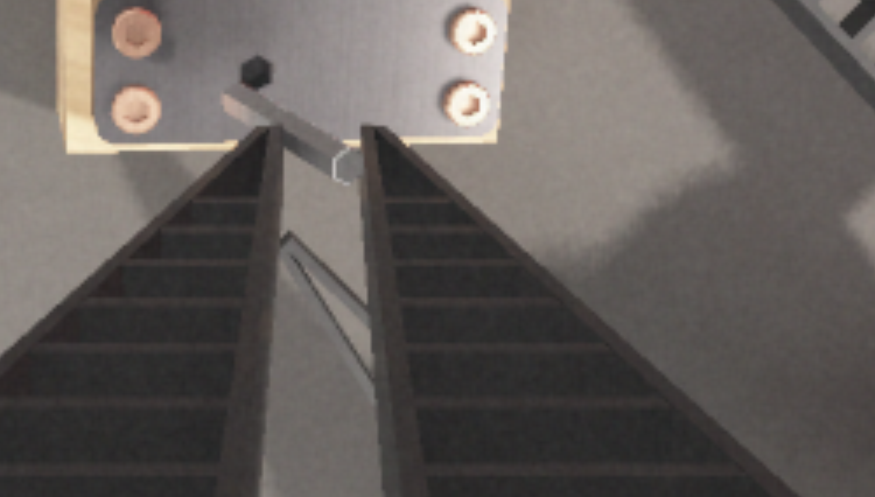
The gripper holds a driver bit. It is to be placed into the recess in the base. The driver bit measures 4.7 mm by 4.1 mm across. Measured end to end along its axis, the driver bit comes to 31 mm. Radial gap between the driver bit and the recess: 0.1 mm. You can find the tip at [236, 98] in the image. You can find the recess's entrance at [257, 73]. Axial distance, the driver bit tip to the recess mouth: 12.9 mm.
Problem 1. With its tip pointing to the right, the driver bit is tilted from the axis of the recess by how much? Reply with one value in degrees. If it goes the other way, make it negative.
-14.0
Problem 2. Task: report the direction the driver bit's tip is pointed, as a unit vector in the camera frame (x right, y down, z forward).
[-0.47, -0.28, 0.84]
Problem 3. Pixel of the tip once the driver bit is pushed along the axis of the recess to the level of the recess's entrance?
[219, 75]
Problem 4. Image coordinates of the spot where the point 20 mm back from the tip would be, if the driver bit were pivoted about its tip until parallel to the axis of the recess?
[266, 142]
